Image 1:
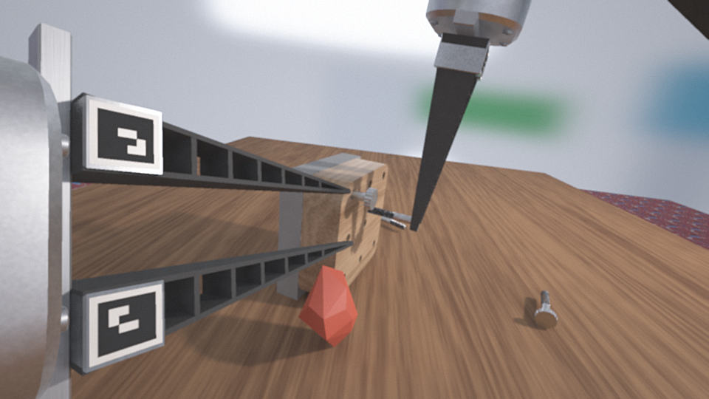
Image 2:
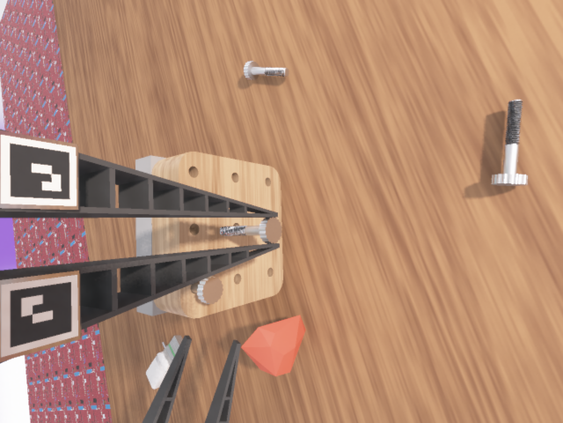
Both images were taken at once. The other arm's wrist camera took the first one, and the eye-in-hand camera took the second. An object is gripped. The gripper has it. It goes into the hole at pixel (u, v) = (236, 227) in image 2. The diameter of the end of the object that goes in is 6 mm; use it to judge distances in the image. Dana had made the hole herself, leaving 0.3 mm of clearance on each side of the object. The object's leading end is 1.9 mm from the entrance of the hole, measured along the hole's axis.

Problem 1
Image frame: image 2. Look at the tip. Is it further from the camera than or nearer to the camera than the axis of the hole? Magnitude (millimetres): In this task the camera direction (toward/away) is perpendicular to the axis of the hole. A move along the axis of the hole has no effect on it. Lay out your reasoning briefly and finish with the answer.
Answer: Image 2: tip at x=223, y=231, hole at x=236, y=227
Image 1: tip at x=368, y=209, hole at x=365, y=223
Let g be the gap along the axis, d the offset away from image 2's camera, and s the offset downward in image 2
s ≈ 1.8 mm
In image 2 it looks -8.1 mm out along the axis: 0.69 g + 0.72 d = -8.1
In image 1 it looks -11.2 mm across the axis (down is positive): 0.92 d + 0.4 s = -11.2
Solving: g = 1.8 mm, d = -13.0 mm
Answer: nearer, 13.0 mm
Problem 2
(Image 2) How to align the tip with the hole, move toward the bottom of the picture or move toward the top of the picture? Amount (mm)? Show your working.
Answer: Tip at x=223, y=231, hole at x=236, y=227
Gap along the axis ≈ 1.9 mm
Pushed straight in, it lands at x=221, y=231
Its miss has a component of 2.9 px toward the bottom of the picture
Scale that way ≈ 1.59 px/mm
Offset = 2.9 / 1.59 = 1.8 mm
Answer: up, 1.8 mm
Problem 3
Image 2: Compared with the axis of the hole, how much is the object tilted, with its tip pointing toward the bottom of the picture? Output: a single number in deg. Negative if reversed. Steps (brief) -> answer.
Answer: Tip at x=223, y=231
30 mm back along its center line: x=259, y=230
If it were straight, that would be at x=259, y=230
The difference has a component of 0.1 px toward the top of the picture
At about 1.81 px/mm, that's 0.1 / 1.81 = 0.1 mm
Its back end leans asin(0.1 / 30) = 0° that way
Answer: 0
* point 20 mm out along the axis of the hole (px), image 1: x=388, y=229
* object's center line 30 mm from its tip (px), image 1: x=405, y=219
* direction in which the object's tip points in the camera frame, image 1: [-0.91, -0.24, 0.34]
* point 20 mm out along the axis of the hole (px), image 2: x=259, y=227
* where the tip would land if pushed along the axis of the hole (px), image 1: x=366, y=208
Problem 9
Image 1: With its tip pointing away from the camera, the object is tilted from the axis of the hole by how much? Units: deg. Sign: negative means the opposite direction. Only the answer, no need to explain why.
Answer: 0
